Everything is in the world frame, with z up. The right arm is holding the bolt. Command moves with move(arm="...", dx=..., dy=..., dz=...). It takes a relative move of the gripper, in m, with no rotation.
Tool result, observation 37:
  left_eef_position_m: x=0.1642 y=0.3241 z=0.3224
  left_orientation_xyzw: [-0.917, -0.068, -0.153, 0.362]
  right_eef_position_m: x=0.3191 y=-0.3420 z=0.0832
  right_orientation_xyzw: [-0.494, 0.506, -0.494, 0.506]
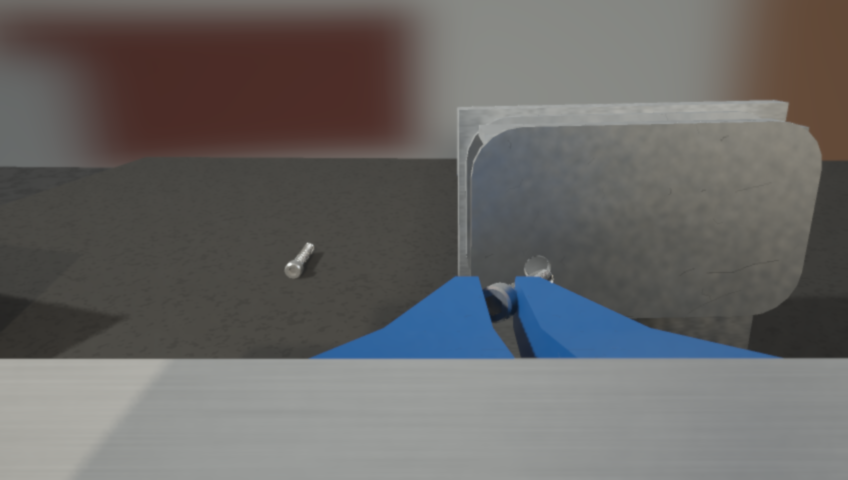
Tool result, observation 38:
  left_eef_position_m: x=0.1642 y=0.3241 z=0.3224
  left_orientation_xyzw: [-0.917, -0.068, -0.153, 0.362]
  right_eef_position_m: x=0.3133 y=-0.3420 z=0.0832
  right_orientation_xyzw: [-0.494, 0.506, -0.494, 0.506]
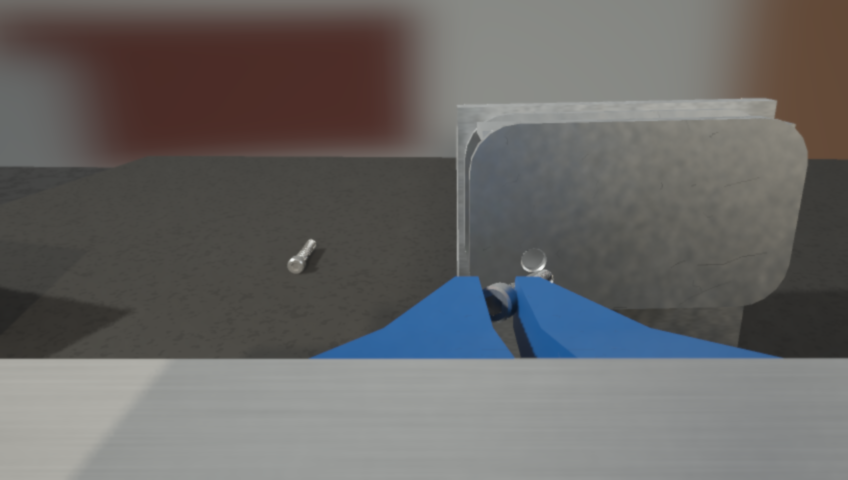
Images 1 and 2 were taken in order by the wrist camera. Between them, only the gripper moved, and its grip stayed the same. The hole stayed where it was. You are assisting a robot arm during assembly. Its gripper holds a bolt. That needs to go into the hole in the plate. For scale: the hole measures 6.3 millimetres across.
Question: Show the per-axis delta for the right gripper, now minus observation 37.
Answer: x=-0.0058 y=0.0000 z=0.0000

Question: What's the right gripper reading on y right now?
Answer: -0.3420

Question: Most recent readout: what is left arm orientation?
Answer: [-0.917, -0.068, -0.153, 0.362]

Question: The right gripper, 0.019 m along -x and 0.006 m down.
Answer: move(arm="right", dx=-0.0190, dy=0.0000, dz=-0.0060)
